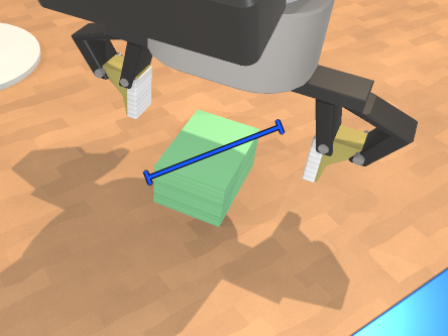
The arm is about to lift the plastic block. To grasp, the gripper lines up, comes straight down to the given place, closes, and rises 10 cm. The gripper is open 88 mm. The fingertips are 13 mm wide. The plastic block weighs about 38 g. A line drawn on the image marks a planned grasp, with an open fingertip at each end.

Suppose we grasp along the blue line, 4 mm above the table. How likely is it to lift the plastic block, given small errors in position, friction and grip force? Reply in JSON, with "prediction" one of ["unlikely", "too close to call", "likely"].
{"prediction": "unlikely"}
